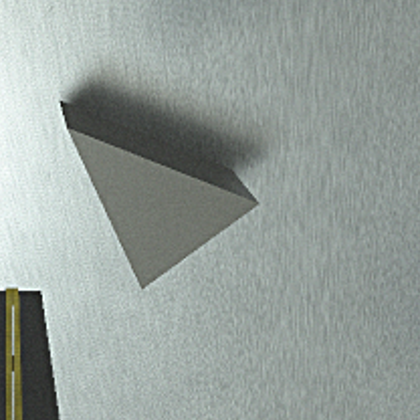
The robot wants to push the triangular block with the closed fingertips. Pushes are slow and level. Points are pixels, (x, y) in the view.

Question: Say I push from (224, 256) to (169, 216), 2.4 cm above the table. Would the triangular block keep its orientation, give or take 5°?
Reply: Yes
